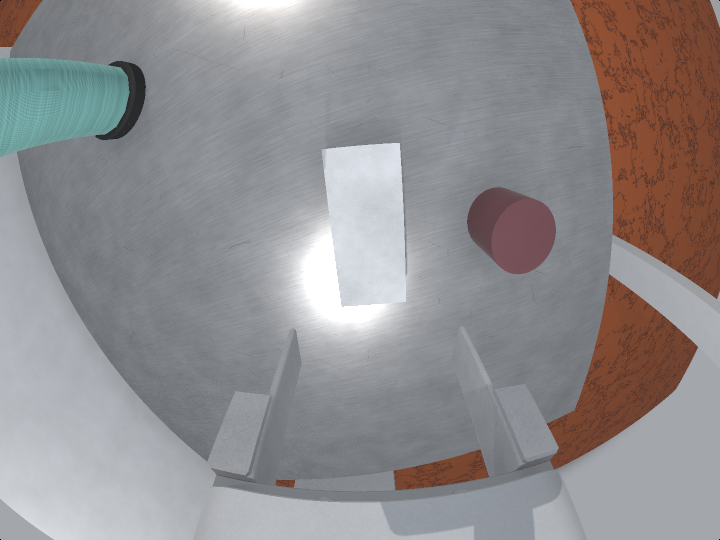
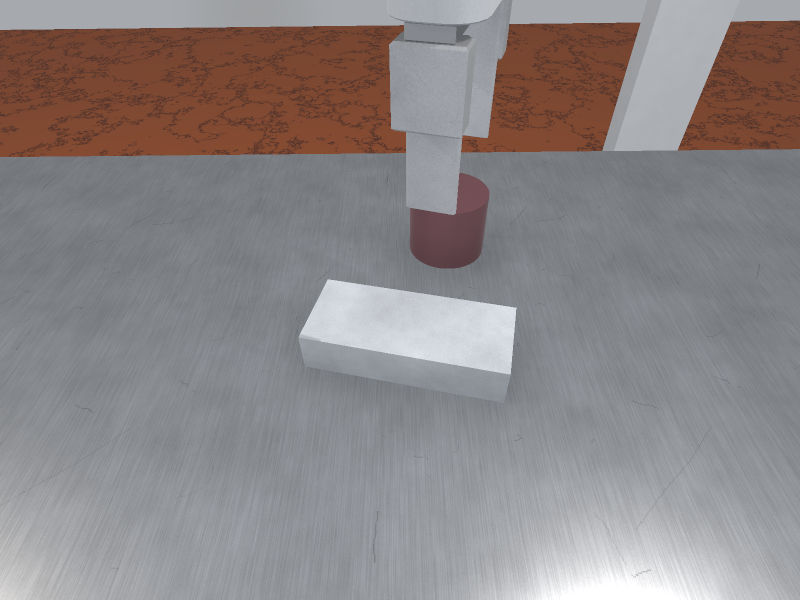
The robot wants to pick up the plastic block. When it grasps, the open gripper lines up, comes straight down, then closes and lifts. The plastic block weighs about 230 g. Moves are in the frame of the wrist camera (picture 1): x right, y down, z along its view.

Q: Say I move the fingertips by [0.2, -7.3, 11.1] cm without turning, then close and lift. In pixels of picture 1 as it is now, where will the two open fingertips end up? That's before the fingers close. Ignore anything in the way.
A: [328, 228] and [415, 228]

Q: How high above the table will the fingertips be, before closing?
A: 1.7 cm

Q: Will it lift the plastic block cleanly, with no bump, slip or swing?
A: Yes.
